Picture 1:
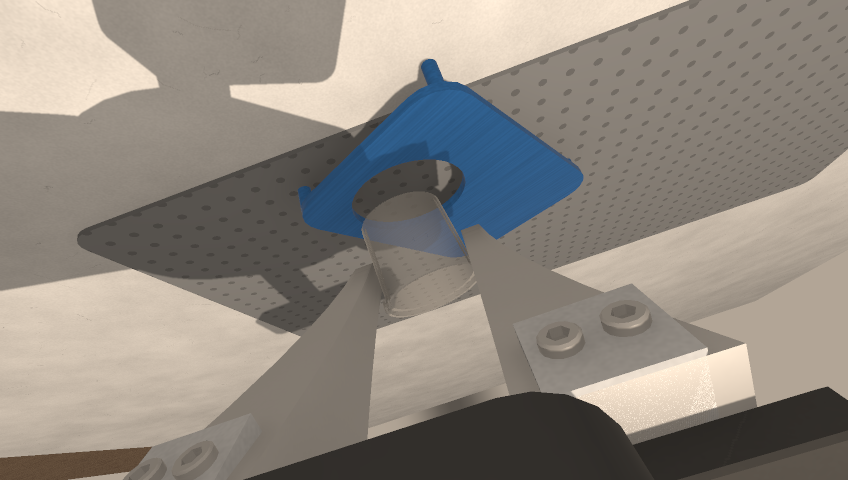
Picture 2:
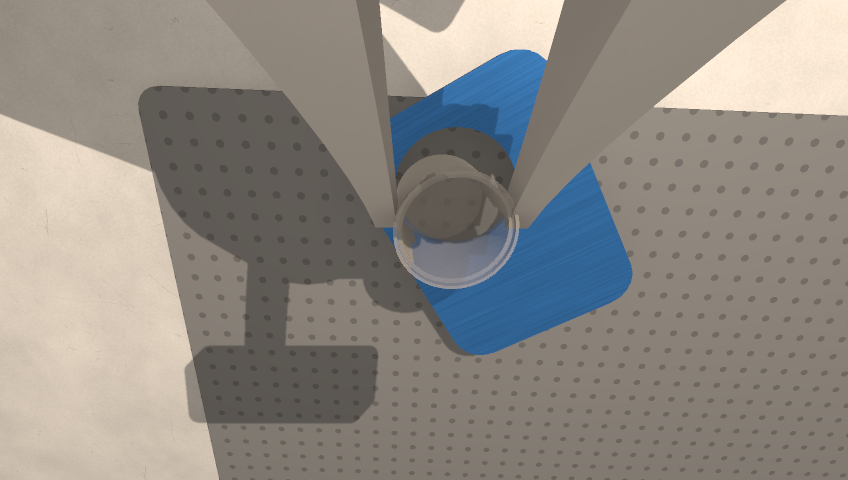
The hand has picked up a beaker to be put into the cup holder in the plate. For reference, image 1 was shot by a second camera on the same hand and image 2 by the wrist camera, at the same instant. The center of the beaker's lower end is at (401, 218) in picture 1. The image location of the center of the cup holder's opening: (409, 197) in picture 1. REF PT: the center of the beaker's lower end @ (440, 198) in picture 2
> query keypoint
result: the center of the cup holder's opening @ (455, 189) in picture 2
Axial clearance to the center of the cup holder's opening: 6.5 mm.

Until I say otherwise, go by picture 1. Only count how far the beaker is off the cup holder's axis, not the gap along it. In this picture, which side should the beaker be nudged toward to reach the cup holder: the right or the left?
It should be nudged toward the right.
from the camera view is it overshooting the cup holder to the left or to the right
to the left
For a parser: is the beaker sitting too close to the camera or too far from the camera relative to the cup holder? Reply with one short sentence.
It is too far from the camera.
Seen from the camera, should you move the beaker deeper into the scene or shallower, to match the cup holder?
Shallower
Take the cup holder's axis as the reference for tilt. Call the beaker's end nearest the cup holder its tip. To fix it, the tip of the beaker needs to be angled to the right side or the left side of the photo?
It needs to be angled to the right side.
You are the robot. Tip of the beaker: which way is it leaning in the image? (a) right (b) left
b
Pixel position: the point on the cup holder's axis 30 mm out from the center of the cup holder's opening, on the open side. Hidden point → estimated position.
(431, 266)
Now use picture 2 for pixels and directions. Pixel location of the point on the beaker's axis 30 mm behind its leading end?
(455, 229)
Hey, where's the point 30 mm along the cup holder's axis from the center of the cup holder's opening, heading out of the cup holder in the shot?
(461, 217)
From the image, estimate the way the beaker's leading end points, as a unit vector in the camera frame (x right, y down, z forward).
[-0.12, -0.39, 0.91]
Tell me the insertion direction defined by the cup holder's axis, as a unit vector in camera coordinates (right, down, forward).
[0.01, -0.40, 0.92]
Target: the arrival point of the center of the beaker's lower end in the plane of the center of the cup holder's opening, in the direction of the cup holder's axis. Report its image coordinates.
(439, 193)
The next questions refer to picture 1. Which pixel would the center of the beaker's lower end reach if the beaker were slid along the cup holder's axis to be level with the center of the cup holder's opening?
(397, 205)
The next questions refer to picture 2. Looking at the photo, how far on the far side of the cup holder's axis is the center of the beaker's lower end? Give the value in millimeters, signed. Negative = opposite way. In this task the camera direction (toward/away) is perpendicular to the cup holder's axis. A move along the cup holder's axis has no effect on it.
+0.8
